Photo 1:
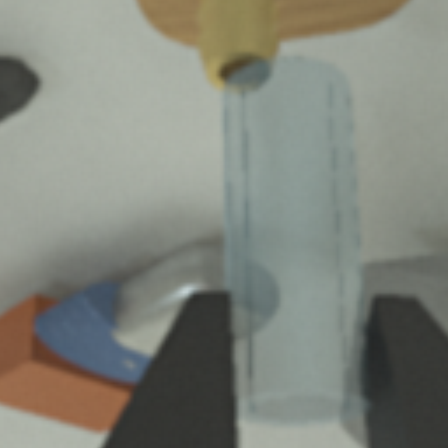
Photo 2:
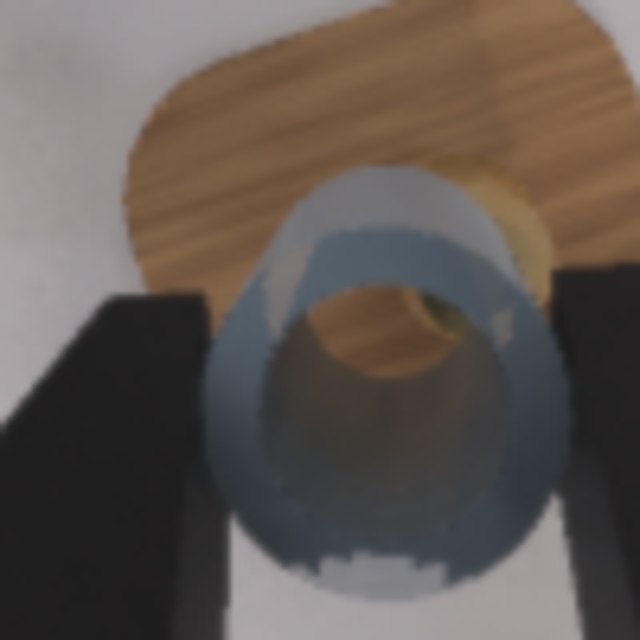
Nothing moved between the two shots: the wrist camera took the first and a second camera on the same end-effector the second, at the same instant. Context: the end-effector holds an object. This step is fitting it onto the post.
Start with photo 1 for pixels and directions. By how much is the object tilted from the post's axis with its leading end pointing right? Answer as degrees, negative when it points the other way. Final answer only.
-1
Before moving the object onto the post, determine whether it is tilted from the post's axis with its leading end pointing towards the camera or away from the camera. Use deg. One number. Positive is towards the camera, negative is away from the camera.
6
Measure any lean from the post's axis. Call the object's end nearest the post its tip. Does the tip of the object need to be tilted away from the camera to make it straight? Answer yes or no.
yes
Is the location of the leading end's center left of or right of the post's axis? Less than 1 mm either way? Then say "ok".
Right
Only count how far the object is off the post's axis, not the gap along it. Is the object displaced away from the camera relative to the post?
Yes
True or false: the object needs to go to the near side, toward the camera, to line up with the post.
True
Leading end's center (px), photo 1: [286, 91]
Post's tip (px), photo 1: [238, 73]
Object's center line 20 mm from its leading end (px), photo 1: [291, 222]
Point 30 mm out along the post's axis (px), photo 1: [238, 262]
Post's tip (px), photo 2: [480, 278]
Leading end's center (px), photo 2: [389, 290]
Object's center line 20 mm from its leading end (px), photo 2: [387, 332]
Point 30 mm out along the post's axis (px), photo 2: [519, 393]
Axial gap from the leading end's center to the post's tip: 2.8 mm
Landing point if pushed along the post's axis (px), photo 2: [387, 281]
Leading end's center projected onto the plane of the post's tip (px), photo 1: [285, 75]
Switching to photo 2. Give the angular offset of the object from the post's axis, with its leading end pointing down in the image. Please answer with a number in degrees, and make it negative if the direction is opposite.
5
